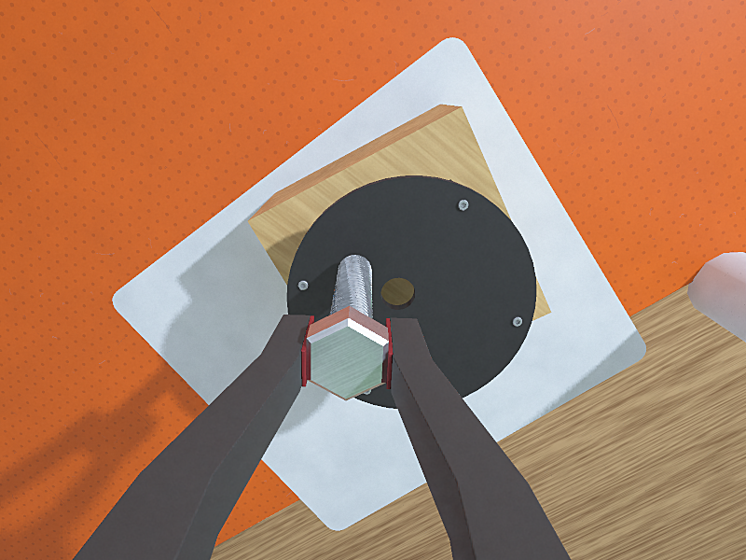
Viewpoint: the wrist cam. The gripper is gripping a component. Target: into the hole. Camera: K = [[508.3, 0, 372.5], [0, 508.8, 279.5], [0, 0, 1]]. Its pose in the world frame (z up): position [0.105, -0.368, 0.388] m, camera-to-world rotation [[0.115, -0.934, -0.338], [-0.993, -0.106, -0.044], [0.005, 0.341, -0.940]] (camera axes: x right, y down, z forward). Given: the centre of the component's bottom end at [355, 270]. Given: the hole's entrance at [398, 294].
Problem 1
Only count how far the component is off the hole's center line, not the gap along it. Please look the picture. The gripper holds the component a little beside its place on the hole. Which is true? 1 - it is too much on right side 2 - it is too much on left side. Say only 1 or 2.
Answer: 2

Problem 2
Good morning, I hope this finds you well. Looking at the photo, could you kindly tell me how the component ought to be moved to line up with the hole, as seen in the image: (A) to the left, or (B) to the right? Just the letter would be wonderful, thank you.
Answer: B

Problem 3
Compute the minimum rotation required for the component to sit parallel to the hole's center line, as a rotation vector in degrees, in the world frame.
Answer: [0, 0, 0]

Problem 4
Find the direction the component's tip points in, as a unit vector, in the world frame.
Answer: [0.00, 0.00, -1.00]

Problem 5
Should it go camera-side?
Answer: No.

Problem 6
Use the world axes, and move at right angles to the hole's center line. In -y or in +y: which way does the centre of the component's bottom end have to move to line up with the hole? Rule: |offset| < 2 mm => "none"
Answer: -y
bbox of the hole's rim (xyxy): [381, 277, 415, 309]
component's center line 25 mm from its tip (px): [353, 289]
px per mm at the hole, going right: 2.0
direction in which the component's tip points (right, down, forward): [0.00, -0.34, 0.94]
